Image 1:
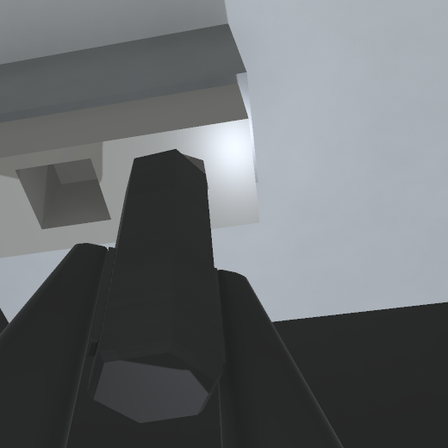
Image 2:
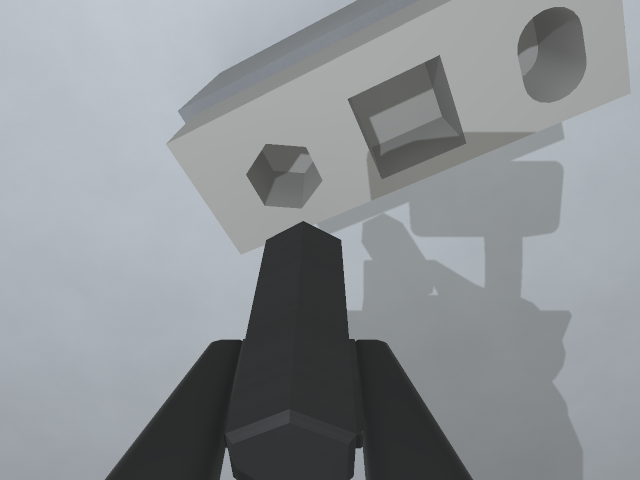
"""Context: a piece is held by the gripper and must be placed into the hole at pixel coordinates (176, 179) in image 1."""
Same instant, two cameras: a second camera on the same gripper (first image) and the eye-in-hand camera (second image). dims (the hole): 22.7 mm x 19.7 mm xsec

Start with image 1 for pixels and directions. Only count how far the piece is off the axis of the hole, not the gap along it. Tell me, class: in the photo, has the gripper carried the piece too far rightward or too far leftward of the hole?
It has carried it too far leftward.

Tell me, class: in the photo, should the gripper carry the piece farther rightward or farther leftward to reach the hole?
It should carry it farther rightward.

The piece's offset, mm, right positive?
-3.3 mm

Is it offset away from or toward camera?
Toward

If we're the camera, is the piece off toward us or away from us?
toward us

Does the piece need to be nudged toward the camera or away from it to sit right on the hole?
Away from it
